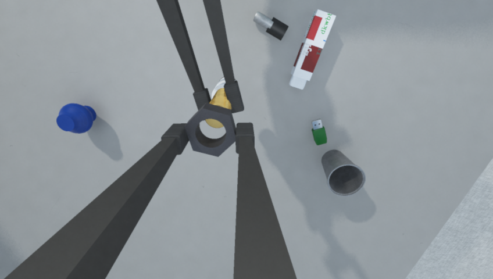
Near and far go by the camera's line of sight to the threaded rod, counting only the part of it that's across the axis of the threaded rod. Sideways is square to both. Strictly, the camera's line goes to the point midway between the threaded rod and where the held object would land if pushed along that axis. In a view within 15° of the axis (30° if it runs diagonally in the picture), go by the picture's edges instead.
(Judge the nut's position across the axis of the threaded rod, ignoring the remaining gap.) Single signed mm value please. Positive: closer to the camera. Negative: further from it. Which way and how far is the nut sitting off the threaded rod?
-5
